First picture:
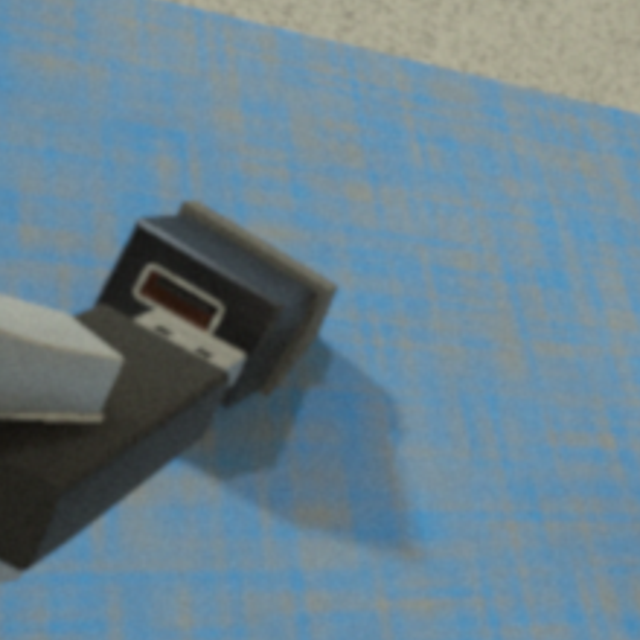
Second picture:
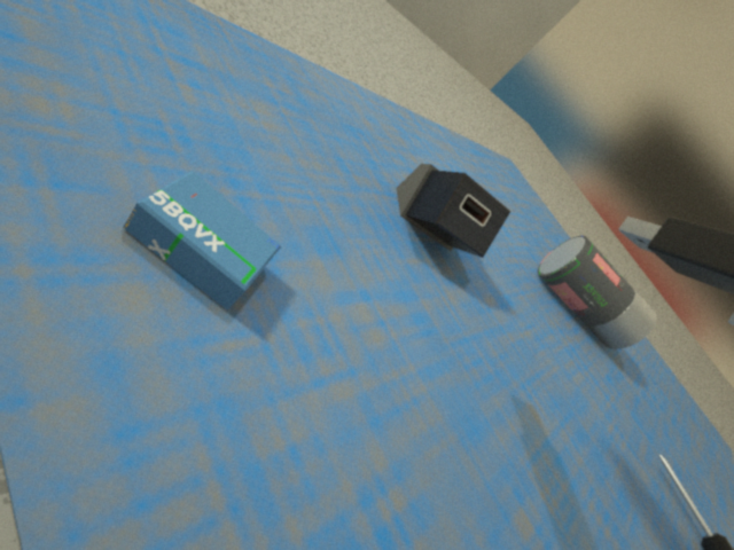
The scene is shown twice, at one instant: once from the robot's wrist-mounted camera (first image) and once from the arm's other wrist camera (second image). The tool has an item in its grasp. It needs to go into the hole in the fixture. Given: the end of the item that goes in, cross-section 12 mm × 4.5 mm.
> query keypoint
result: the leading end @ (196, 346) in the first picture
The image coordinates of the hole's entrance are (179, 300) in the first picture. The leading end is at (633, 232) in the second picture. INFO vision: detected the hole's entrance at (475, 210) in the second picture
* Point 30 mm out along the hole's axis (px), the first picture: (101, 323)
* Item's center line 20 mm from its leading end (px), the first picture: (119, 391)
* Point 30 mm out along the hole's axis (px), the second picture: (535, 223)
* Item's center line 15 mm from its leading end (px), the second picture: (682, 248)
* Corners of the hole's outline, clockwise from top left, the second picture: (468, 195), (490, 213), (483, 225), (460, 207)
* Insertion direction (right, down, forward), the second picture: [-0.40, -0.26, 0.88]
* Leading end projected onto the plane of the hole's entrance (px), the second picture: (516, 210)
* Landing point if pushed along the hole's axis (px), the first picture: (296, 304)
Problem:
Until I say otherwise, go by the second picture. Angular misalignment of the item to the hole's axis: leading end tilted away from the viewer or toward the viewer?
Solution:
Away
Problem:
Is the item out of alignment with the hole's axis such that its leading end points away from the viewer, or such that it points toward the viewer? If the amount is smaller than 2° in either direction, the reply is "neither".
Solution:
Away
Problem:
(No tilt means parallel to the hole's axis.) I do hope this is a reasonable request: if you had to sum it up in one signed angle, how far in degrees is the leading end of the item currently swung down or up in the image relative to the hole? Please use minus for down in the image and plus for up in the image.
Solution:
+7°
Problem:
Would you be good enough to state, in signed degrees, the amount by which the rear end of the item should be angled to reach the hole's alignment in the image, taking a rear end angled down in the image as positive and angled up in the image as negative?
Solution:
-7°
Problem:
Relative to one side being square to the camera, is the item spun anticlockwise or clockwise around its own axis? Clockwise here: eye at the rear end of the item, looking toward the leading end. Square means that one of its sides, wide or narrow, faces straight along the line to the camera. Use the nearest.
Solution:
Clockwise
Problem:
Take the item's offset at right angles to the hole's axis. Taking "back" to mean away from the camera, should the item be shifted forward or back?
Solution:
forward
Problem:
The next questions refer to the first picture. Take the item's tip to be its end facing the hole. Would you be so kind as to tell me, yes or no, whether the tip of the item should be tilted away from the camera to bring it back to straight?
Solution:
Yes
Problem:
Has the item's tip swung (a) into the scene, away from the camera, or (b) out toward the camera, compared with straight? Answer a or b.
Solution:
b
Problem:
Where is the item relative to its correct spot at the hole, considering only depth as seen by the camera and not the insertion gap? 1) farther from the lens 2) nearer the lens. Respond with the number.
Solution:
2
